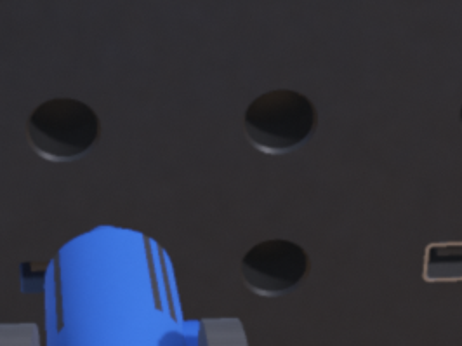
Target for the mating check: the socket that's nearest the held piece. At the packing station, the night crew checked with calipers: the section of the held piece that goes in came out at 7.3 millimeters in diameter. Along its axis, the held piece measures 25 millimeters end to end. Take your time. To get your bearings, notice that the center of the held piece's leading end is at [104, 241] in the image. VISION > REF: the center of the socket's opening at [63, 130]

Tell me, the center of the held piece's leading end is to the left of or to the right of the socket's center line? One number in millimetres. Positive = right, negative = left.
4.3

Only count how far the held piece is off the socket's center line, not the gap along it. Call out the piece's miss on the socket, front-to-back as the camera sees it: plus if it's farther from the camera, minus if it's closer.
+2.5 mm

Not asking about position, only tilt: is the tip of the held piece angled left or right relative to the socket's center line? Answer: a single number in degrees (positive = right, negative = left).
-3.5

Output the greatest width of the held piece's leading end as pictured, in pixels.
38

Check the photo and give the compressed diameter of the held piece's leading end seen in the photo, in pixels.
30

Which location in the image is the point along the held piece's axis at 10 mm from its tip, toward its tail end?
[113, 321]

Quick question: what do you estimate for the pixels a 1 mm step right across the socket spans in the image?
8.8

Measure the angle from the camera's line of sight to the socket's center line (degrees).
36.6

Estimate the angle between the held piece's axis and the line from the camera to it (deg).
42.4

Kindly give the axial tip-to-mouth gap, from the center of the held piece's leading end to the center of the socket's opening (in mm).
14.6

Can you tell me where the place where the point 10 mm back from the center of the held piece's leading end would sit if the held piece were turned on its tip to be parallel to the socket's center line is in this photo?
[107, 321]

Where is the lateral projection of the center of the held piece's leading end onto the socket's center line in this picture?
[61, 221]

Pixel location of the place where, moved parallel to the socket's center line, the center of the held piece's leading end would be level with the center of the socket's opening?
[100, 147]

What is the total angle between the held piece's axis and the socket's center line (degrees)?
3.6
